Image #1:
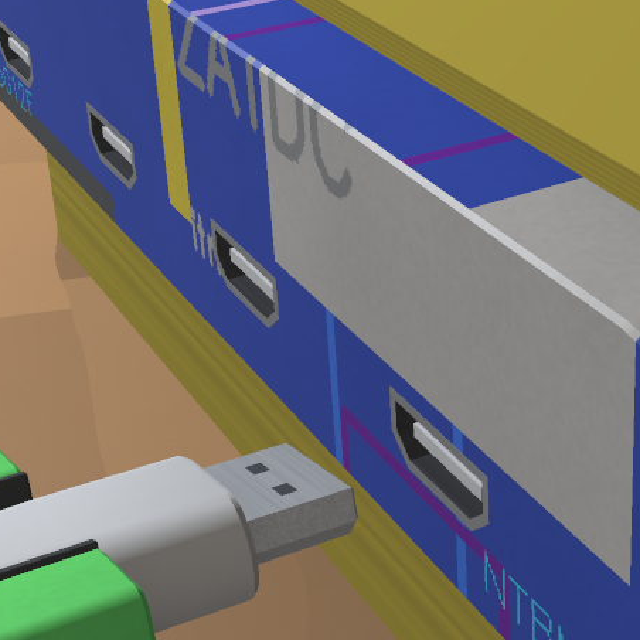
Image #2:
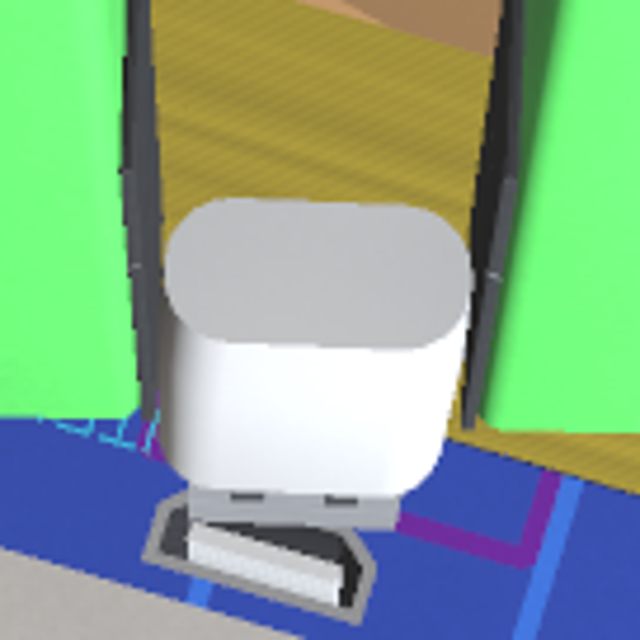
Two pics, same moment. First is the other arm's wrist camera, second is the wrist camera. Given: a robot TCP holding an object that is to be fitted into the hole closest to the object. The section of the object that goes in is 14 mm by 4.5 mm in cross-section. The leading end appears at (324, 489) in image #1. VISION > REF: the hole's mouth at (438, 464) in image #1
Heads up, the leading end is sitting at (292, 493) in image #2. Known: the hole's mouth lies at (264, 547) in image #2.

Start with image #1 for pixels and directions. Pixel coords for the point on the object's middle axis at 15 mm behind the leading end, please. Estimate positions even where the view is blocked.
(146, 546)
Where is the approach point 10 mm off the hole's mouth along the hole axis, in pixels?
(329, 502)
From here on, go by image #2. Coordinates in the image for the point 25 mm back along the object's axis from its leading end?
(315, 299)
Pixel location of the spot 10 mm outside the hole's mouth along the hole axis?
(265, 482)
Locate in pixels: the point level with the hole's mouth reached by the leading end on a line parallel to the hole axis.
(289, 555)
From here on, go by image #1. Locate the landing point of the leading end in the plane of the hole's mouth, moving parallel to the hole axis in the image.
(426, 453)
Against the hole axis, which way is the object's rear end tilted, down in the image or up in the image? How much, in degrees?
Up, 1°
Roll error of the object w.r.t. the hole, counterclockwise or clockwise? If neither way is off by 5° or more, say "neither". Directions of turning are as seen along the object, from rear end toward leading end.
Counterclockwise
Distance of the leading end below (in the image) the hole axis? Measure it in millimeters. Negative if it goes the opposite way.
-1.2
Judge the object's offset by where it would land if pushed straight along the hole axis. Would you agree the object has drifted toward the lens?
No
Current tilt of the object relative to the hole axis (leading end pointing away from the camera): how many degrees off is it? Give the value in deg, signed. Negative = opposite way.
-2
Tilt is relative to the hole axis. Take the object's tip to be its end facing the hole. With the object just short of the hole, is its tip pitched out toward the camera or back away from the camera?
Out toward the camera
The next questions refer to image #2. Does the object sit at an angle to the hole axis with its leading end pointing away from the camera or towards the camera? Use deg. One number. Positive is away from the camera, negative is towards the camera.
1
